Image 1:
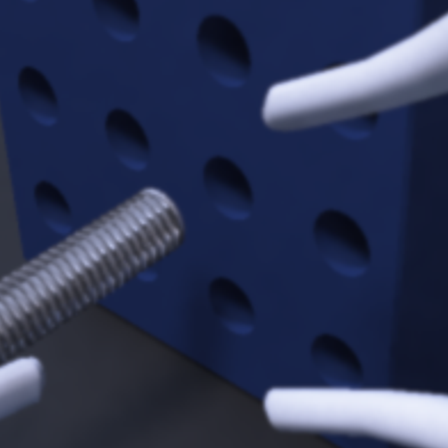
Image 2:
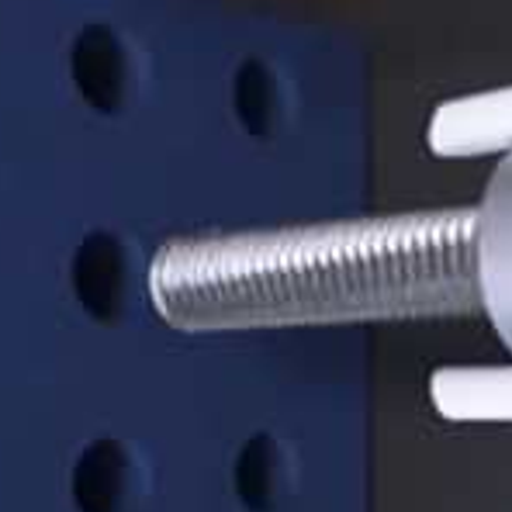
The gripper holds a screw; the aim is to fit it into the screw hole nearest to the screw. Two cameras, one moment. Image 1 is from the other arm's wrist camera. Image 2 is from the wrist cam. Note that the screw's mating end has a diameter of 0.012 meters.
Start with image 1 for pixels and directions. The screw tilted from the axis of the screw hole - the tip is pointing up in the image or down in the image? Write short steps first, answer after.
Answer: Tip at (163, 217)
30 mm back along its center line: (32, 302)
If it were straight, that would be at (29, 293)
The difference has a component of 9.0 px down in the image
At about 6.22 px/mm, that's 9.0 / 6.22 = 1.4 mm
Its back end leans asin(1.4 / 30) = 3° that way, so its tip points up in the image
Answer: Up
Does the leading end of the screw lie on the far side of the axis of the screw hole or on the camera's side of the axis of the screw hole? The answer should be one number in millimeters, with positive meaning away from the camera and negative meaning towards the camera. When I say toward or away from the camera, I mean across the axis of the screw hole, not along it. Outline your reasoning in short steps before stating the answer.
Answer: Image 1: tip at (163, 217), screw hole at (227, 188)
Image 2: tip at (185, 282), screw hole at (112, 275)
Let g be the gap along the axis, d the offset away from image 1's camera, and s the offset downward in image 1
s ≈ -1.2 mm
In image 1 it looks 12.4 mm out along the axis: 0.79 g + 0.61 d = 12.4
In image 2 it looks 1.6 mm across the axis (down is positive): 0.83 d - 0.56 s = 1.6
Solving: g = 14.8 mm, d = 1.1 mm
Answer: 1.1
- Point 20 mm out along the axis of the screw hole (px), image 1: (148, 233)
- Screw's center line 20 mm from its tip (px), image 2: (304, 273)
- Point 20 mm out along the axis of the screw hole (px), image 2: (213, 266)
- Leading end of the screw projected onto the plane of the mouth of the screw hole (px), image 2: (112, 288)
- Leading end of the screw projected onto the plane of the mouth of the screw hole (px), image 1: (221, 184)
